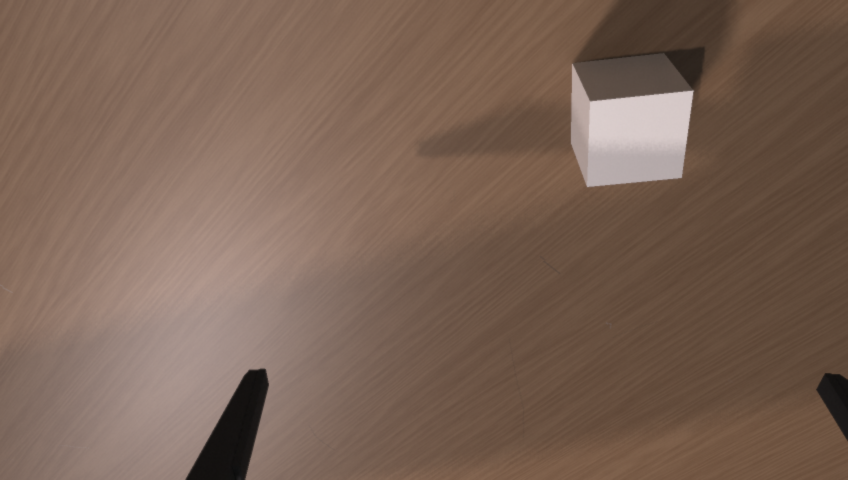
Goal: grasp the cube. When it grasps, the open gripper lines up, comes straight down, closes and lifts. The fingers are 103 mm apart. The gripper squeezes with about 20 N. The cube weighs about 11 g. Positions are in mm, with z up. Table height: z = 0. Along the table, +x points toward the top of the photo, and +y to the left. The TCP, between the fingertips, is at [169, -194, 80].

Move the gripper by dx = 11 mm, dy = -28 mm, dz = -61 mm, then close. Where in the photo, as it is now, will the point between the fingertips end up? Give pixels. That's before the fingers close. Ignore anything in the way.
[625, 161]

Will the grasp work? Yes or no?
Yes

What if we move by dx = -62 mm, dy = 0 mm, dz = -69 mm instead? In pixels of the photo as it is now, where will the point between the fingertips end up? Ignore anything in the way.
[493, 346]

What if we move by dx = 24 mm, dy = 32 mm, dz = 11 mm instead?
[359, 327]

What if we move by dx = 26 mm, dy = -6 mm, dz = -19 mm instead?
[577, 205]

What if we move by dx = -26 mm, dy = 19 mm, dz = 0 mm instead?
[438, 460]

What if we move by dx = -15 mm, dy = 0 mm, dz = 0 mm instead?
[535, 429]
